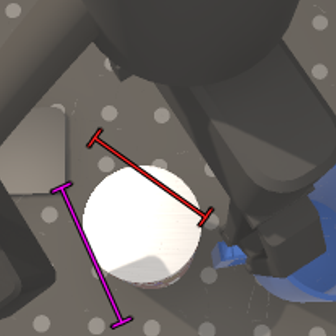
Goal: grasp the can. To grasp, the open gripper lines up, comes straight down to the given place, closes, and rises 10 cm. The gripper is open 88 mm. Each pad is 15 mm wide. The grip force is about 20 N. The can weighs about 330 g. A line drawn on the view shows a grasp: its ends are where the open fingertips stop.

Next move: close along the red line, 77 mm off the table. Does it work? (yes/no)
no
